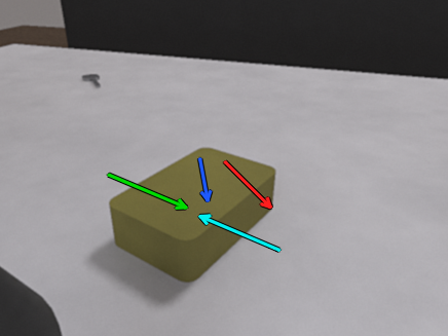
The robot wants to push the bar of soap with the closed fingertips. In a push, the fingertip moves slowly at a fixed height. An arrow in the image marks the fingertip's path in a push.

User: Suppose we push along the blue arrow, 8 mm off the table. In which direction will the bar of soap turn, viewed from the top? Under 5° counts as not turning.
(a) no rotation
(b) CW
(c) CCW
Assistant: b
